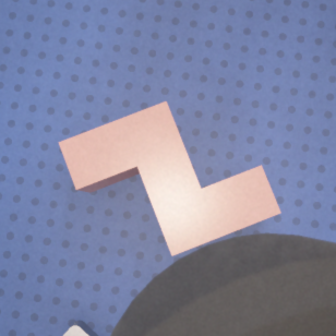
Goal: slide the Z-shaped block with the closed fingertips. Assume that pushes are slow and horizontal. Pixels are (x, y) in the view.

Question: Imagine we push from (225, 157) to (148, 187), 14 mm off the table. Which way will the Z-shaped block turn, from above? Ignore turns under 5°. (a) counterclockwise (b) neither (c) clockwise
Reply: b
